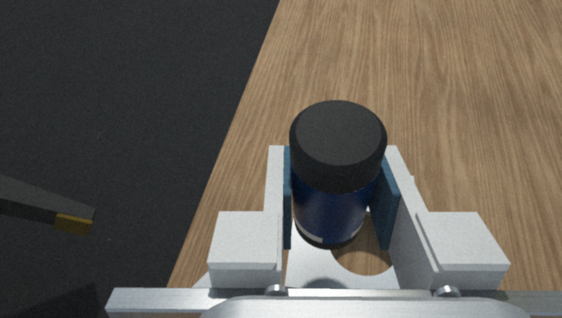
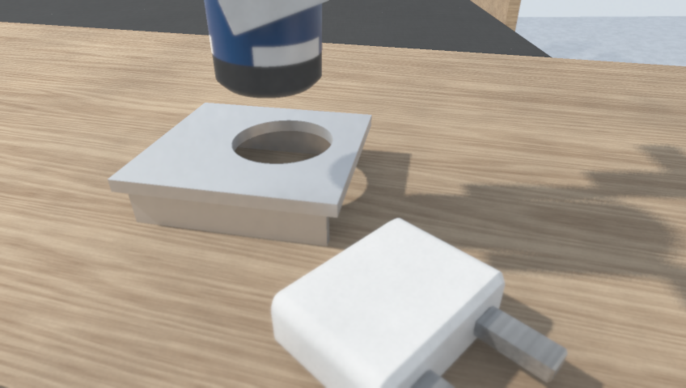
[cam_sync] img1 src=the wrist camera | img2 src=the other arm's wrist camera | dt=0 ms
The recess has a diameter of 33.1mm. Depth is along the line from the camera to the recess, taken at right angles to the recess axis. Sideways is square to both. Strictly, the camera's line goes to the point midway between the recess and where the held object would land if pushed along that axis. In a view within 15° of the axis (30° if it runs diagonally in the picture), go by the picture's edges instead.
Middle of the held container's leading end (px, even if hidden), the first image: (327, 219)
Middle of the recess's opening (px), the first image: (363, 240)
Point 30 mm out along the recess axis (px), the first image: (375, 210)
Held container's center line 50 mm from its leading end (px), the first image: (336, 145)
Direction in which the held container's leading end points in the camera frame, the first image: [0.06, 0.57, 0.82]
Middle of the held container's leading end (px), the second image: (270, 80)
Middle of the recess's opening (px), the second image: (282, 140)
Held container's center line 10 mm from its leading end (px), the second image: (267, 42)
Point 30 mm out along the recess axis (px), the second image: (274, 47)
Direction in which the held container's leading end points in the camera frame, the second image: [-0.02, 0.82, 0.57]
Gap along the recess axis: 26.4 mm
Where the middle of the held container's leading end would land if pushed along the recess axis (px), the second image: (278, 168)
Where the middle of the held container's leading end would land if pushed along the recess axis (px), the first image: (322, 245)
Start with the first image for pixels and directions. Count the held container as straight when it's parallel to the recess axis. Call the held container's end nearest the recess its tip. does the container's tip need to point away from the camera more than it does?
no
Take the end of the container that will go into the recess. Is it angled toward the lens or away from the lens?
Away from the lens
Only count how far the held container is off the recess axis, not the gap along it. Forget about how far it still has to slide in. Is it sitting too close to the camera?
Yes
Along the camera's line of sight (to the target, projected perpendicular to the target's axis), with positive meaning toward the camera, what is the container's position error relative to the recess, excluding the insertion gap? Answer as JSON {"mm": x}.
{"mm": 9.1}
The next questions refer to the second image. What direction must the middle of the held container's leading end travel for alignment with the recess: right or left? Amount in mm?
Right, 2.1 mm
